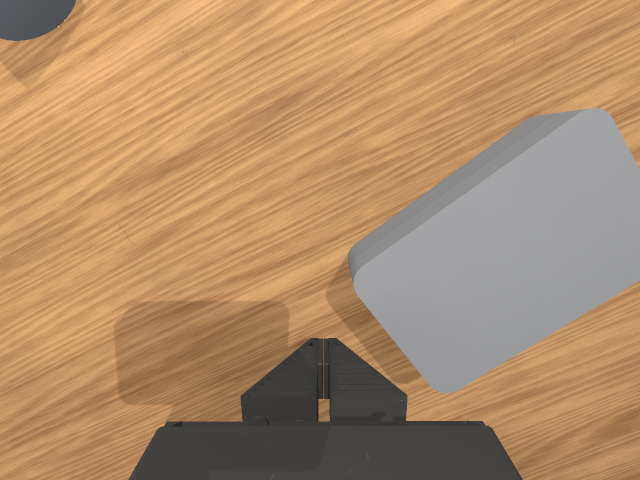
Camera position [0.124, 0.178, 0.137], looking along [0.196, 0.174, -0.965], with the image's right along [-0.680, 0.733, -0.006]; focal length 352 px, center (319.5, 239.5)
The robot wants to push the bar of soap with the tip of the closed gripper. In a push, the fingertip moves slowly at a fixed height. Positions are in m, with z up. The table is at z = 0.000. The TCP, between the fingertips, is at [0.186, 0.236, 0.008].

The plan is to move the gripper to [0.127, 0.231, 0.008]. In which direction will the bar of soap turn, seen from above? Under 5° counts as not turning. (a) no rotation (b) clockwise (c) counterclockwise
b
